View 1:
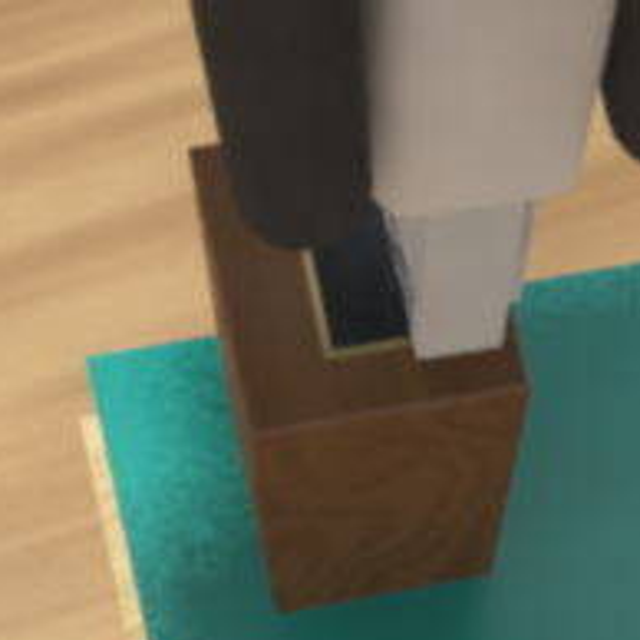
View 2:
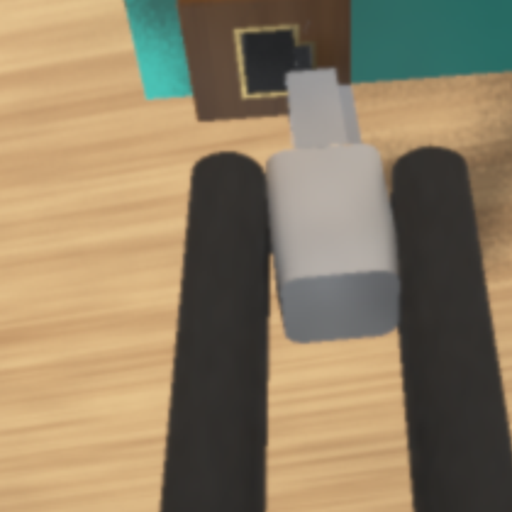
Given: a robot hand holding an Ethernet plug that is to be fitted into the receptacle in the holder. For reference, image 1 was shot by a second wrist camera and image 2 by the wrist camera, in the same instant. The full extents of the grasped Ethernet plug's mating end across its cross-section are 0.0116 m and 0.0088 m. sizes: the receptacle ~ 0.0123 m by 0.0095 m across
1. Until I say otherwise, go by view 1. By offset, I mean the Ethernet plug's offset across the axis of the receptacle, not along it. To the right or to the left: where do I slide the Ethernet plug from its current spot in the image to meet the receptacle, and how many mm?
To the left, 6 mm

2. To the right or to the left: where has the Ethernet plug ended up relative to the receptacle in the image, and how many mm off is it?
To the right, 6 mm

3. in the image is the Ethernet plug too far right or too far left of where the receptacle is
too far right

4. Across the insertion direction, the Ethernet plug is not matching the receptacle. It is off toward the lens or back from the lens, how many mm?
Toward the lens, 3 mm.

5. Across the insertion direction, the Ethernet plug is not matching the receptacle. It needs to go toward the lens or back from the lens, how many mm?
Back from the lens, 3 mm.

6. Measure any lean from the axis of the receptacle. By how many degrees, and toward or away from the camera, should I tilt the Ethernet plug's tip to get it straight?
4 degrees, away from the camera.

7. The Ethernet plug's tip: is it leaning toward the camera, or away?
toward

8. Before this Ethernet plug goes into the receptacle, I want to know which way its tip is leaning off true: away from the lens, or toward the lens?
Toward the lens
